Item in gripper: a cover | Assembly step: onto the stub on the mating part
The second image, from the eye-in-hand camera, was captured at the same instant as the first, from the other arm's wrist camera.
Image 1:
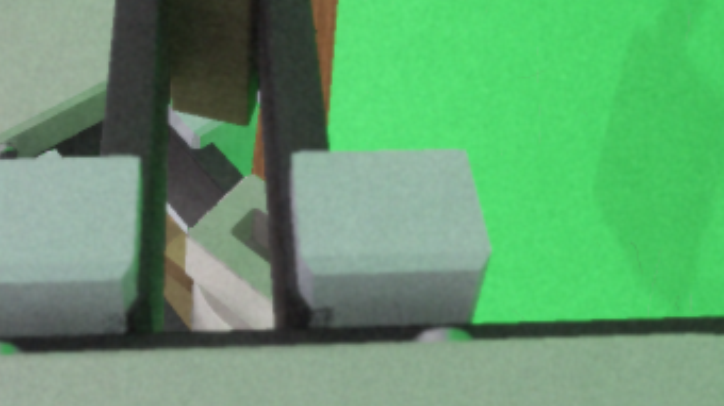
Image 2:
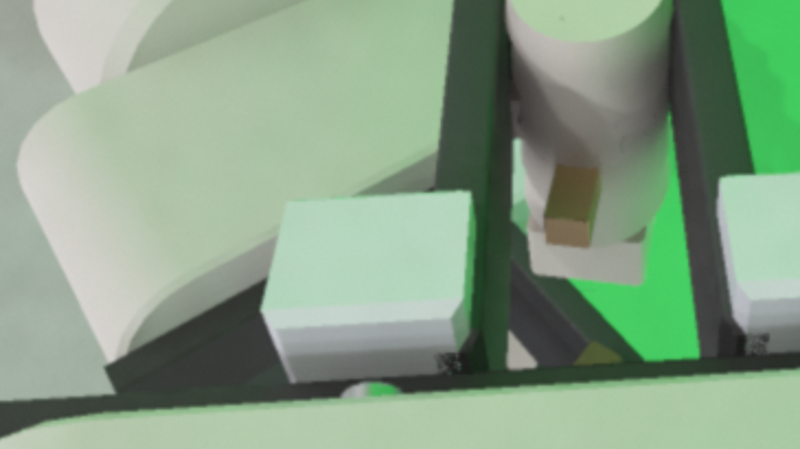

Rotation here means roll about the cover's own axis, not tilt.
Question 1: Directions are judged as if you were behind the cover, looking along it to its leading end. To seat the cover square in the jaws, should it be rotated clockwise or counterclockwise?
counterclockwise
